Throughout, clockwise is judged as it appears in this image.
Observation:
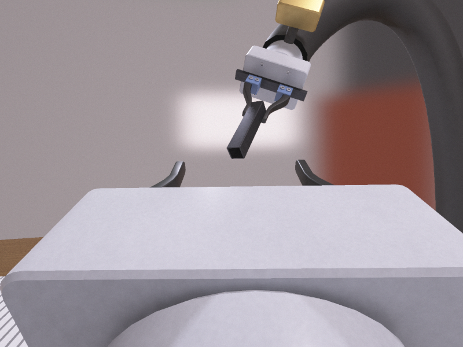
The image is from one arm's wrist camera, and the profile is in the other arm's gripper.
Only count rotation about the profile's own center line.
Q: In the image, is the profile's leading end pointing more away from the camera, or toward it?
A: toward
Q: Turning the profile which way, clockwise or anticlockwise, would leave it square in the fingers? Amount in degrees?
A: 28.6° clockwise
